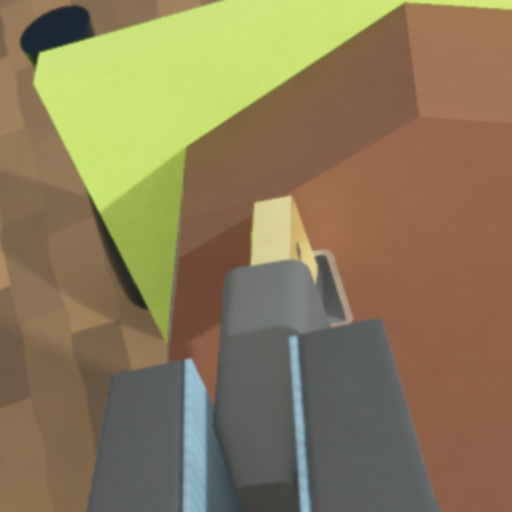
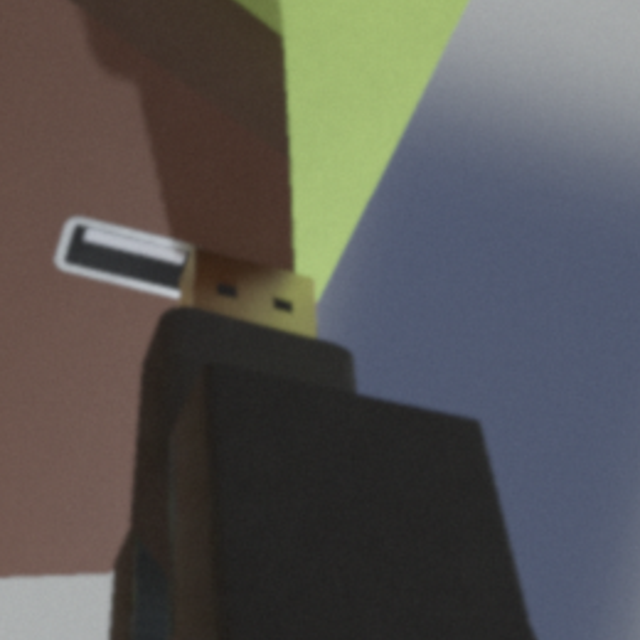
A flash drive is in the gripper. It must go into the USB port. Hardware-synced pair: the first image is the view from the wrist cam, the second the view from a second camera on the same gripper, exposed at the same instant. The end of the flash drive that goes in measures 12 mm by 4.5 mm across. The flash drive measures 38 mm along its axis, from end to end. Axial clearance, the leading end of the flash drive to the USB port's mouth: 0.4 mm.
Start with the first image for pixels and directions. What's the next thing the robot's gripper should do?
Swing the flash drive's rear end 2 deg to the right, pivoting on its tip. Move the flash drive 0.3 cm to the right and 1.0 cm away from the viewer. Then slide it straight in.
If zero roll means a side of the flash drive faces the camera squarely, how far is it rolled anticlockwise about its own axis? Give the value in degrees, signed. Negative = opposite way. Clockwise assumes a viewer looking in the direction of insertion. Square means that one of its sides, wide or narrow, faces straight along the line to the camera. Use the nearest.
+16
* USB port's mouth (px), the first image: [317, 292]
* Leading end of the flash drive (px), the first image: [286, 234]
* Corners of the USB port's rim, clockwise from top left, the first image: [285, 261], [325, 253], [347, 320], [309, 327]
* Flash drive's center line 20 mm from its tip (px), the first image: [281, 370]
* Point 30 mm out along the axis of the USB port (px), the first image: [324, 495]
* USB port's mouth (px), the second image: [132, 258]
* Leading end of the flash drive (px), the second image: [246, 279]
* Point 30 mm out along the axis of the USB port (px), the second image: [116, 495]
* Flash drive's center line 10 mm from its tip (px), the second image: [247, 346]
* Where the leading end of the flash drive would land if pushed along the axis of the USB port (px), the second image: [246, 277]
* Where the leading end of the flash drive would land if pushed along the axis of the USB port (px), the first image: [286, 231]
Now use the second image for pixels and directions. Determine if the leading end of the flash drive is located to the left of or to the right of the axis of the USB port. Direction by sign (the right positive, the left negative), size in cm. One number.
+1.1
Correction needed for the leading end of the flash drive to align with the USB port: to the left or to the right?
Left
